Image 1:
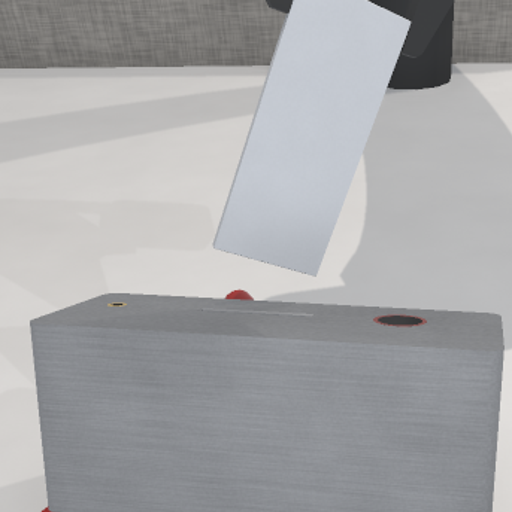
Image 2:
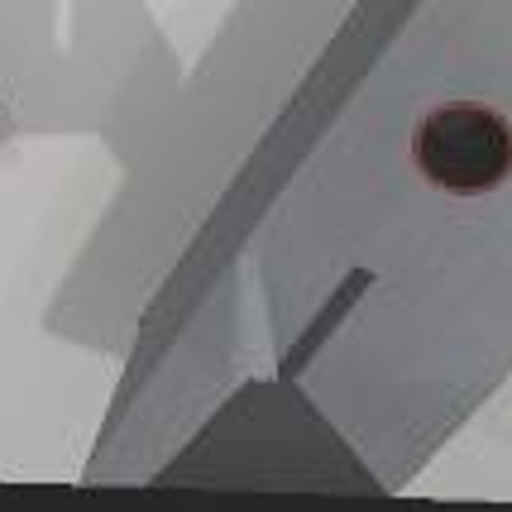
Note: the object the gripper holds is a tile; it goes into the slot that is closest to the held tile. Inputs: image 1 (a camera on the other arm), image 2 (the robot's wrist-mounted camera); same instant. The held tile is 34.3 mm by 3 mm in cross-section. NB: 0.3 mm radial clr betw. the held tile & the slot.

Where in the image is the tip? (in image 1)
[265, 261]

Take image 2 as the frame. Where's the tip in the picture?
[244, 361]

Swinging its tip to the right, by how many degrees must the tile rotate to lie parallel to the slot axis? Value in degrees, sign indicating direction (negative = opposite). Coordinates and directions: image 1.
19

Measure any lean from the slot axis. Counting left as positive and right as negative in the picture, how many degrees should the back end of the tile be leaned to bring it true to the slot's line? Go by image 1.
19°

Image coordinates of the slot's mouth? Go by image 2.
[309, 343]

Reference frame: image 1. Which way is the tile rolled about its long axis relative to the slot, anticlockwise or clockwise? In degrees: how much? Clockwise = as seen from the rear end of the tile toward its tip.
30 degrees anticlockwise

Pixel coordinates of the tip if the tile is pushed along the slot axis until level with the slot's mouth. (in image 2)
[259, 310]

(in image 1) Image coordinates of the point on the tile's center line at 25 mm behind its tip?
[291, 186]

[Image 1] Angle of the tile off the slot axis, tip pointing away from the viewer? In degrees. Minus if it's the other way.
8

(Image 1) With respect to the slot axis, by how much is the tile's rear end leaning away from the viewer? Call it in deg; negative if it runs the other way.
-8

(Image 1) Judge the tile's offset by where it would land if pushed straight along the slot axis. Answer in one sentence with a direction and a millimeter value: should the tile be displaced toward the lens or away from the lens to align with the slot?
It should be displaced 9.5 mm toward the lens.

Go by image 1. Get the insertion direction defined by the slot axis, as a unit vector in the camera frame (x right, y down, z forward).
[-0.03, 0.96, 0.26]

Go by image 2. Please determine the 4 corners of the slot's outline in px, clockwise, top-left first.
[356, 266], [374, 278], [265, 413], [248, 404]

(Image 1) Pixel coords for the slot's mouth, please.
[254, 312]

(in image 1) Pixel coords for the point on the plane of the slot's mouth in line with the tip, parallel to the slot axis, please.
[266, 306]

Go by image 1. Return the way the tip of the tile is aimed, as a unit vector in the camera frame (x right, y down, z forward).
[-0.36, 0.88, 0.32]

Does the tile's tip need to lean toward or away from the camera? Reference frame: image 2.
It needs to lean toward the camera.
